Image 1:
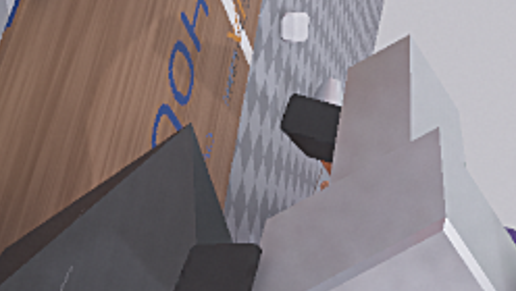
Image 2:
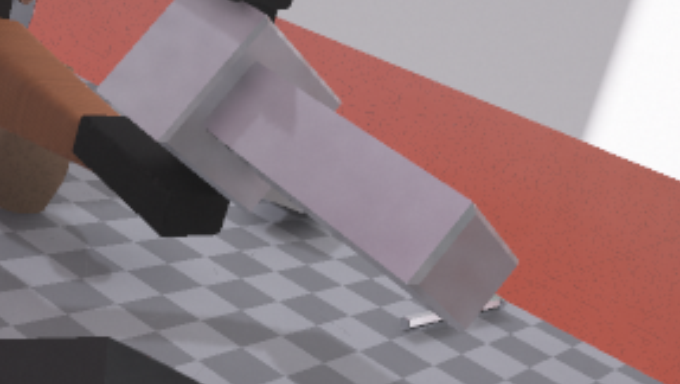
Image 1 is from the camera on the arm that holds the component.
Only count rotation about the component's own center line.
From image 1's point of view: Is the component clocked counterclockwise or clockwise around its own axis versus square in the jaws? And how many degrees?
counterclockwise, 31 degrees
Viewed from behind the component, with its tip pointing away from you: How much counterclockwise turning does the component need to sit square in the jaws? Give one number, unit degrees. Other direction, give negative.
-31
